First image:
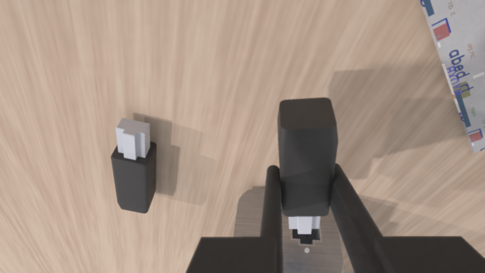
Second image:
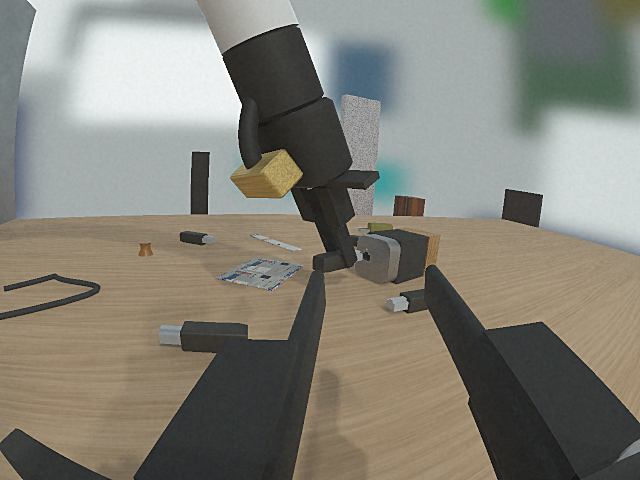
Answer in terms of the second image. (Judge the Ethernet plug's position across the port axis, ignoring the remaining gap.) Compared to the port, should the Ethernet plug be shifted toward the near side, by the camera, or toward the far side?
Toward the far side, 4.1 mm.
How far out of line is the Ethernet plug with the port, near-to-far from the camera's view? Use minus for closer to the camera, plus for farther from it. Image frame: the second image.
-4.1 mm
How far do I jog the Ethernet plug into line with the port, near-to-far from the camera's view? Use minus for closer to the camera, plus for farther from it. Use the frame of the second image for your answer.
+4.1 mm
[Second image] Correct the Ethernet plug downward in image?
Yes
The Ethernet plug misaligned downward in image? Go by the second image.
No
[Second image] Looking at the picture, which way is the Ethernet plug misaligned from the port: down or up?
Up
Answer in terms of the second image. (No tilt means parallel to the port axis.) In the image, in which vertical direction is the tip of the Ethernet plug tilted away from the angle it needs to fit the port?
Up
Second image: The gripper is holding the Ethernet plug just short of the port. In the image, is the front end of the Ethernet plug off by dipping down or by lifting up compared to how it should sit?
up
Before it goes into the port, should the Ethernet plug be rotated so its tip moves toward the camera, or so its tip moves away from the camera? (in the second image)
It should be rotated so its tip moves toward the camera.
